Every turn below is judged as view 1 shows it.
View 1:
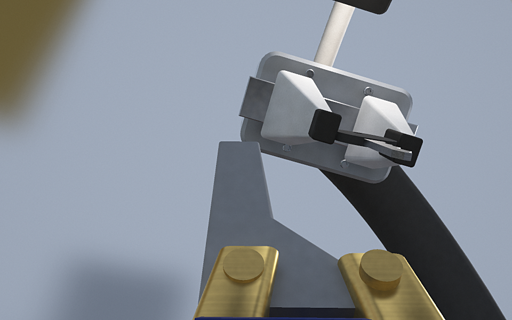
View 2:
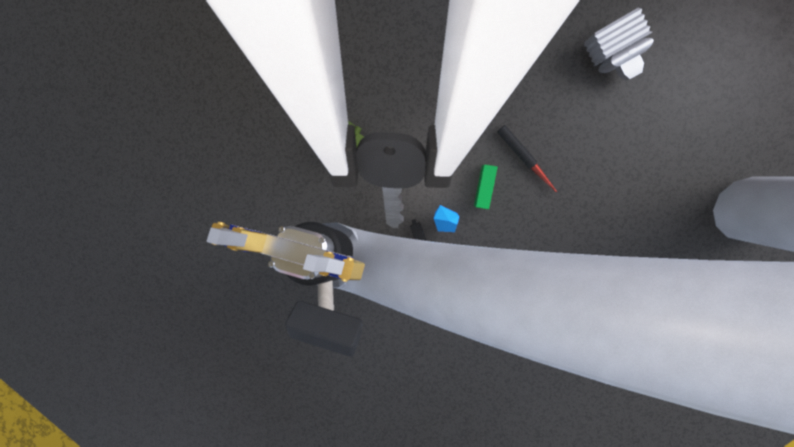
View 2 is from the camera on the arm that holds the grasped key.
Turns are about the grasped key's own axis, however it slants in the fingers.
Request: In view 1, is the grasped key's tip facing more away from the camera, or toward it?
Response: Toward
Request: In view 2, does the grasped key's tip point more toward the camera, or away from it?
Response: Away
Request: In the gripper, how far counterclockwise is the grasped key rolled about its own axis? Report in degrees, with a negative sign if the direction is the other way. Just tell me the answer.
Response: 7
